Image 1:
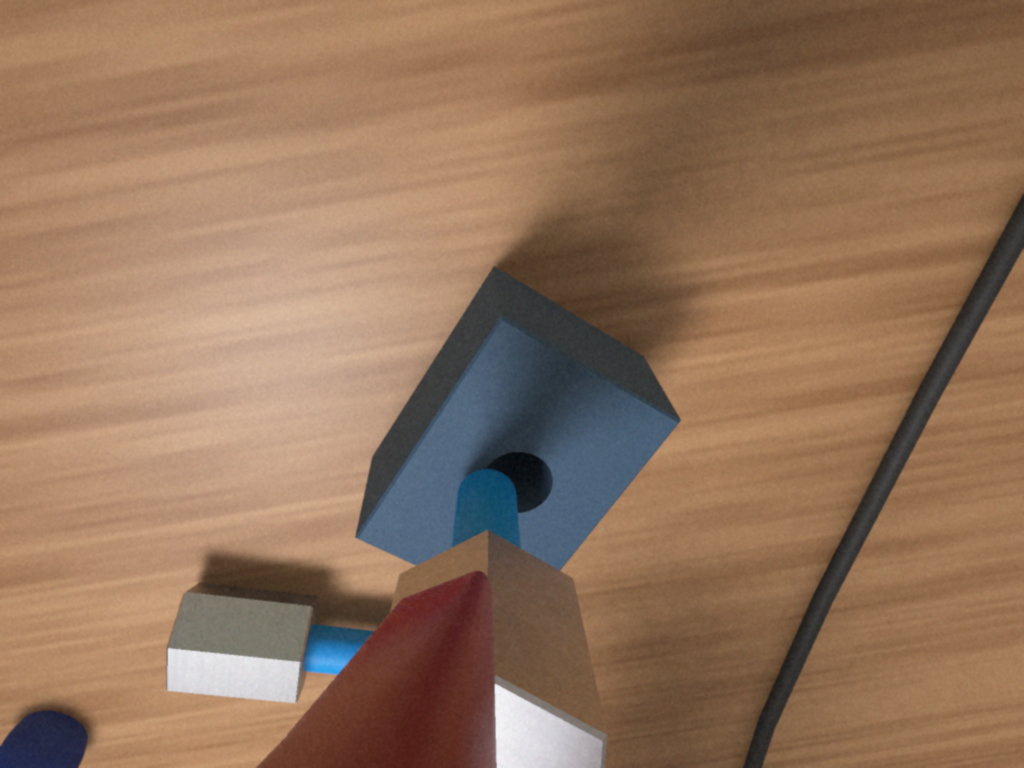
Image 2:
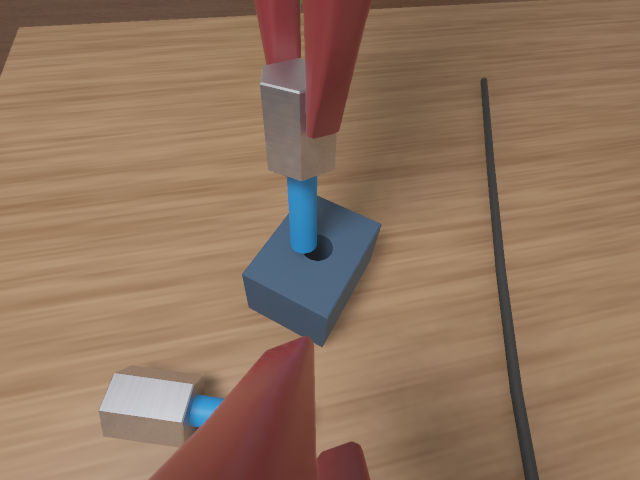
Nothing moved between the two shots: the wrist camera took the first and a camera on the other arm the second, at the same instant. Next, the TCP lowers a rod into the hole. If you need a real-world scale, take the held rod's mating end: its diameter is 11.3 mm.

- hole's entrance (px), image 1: [517, 483]
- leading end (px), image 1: [486, 497]
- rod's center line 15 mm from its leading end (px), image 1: [486, 531]
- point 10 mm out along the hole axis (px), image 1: [520, 512]
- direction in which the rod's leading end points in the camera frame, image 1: [-0.02, -0.25, 0.97]
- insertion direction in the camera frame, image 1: [-0.05, -0.42, 0.91]
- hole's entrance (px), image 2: [317, 247]
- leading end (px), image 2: [303, 243]
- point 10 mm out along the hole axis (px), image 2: [318, 234]
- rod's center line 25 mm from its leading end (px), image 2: [302, 198]
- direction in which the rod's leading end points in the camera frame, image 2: [-0.01, 0.72, 0.70]
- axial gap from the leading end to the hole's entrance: 3.8 mm
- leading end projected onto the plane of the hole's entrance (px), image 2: [303, 248]
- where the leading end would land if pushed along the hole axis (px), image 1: [486, 486]
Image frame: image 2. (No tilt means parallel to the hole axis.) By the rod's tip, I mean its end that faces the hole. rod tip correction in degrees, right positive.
-3
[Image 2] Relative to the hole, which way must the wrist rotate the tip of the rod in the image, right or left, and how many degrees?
Left, 3 degrees
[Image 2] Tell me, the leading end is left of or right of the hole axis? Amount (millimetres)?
6.0 mm left
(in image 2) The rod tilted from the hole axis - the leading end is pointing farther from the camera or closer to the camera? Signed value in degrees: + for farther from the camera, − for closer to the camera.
-10
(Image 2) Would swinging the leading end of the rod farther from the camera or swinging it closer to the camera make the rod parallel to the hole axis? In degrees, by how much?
10° farther
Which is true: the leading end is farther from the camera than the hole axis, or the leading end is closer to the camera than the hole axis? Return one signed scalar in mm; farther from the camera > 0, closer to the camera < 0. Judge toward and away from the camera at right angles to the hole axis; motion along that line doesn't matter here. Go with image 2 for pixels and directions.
-1.2
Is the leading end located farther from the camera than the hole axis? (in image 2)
no
